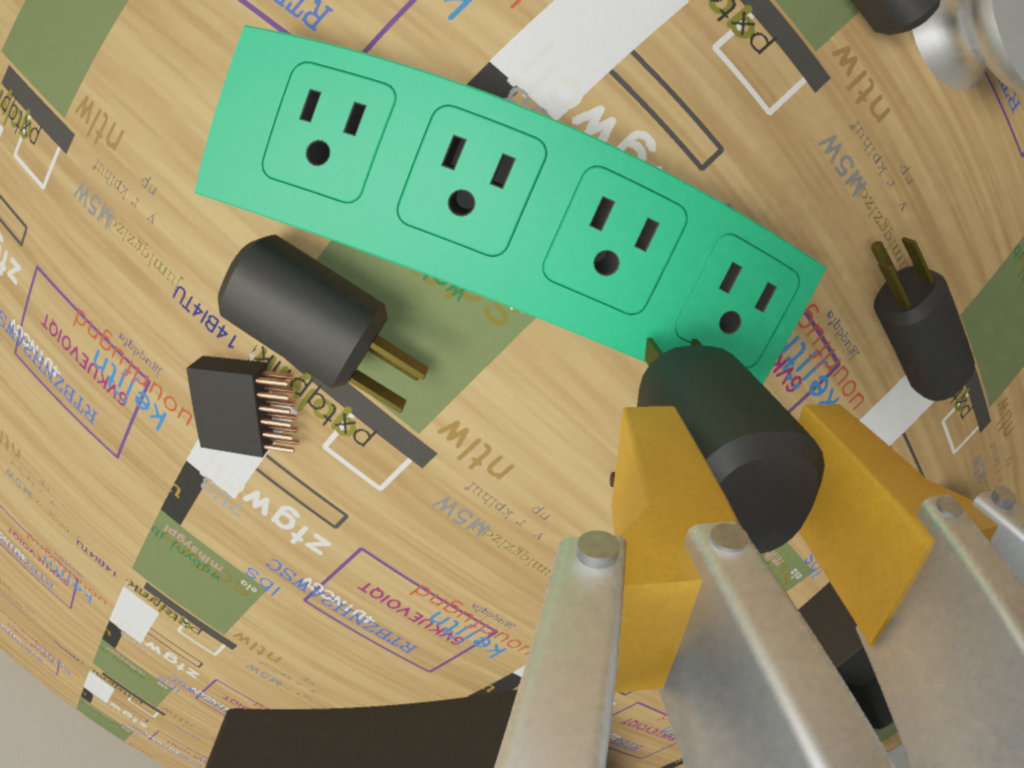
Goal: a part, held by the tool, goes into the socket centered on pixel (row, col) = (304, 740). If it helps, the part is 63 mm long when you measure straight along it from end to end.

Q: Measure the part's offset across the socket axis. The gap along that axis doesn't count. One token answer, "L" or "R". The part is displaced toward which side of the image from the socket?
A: L
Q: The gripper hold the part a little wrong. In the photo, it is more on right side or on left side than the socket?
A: Left side
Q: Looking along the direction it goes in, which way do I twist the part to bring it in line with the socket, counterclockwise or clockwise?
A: Twist it 22.5° clockwise.
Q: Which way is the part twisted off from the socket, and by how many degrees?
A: Counterclockwise, 22.5°
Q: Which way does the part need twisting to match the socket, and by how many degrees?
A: Clockwise, 22.5°
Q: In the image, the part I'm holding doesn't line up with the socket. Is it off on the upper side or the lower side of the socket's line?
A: lower
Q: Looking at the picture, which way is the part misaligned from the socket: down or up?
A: Down
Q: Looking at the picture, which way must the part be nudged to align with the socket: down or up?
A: Up
